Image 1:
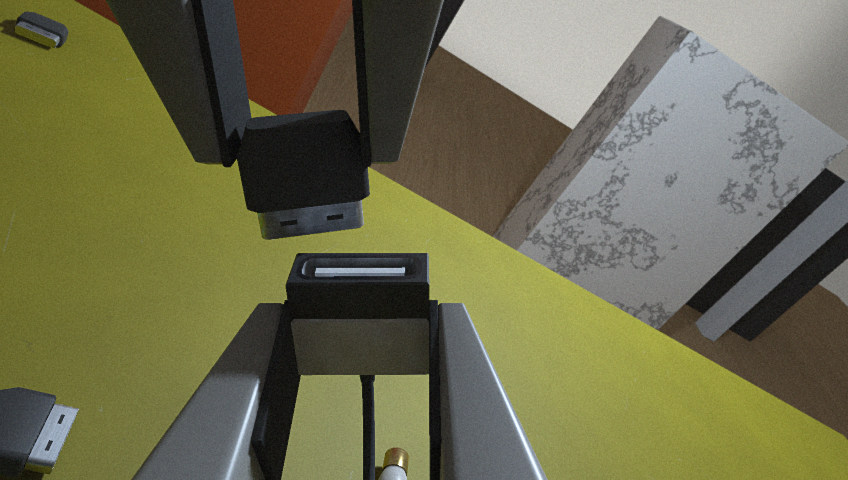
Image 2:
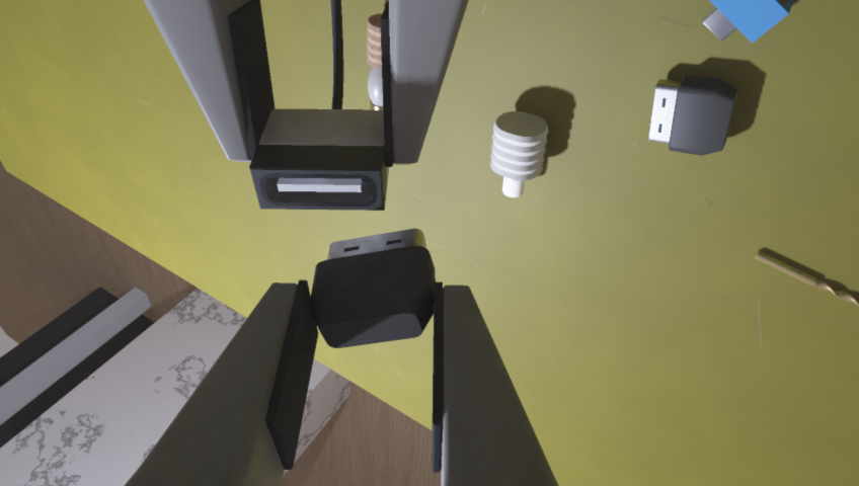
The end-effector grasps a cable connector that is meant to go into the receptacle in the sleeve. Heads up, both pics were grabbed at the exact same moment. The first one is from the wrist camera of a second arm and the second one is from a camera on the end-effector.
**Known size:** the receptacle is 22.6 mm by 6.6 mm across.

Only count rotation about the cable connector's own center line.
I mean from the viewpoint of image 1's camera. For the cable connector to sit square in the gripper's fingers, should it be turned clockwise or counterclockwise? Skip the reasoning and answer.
Clockwise
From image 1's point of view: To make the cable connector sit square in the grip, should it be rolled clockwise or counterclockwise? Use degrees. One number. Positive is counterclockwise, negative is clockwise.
-13
